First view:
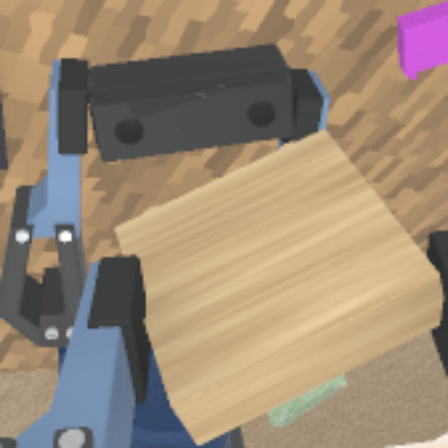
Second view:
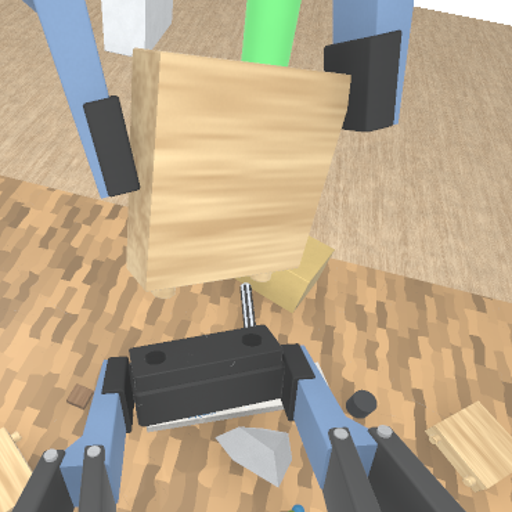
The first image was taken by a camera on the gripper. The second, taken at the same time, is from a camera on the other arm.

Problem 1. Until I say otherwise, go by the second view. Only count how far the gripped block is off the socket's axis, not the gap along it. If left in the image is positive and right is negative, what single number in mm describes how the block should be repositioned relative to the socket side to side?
+5 mm

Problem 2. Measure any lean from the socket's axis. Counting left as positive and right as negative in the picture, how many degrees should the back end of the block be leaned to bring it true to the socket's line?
10°

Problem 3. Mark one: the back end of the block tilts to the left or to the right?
right

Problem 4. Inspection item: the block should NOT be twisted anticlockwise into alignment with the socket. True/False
True

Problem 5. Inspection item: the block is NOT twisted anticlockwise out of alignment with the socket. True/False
False

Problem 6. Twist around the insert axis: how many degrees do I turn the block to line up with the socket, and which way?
15°, clockwise

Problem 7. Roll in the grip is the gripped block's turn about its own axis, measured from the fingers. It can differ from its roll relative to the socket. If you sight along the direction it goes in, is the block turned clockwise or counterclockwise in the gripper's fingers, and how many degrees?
Counterclockwise, 14 degrees

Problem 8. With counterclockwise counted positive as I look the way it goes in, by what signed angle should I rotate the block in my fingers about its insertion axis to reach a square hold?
-14°

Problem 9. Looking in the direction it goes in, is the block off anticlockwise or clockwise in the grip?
anticlockwise

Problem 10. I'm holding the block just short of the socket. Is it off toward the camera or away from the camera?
It's off toward the camera.

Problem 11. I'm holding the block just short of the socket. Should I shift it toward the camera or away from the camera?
I should shift it away from the camera.
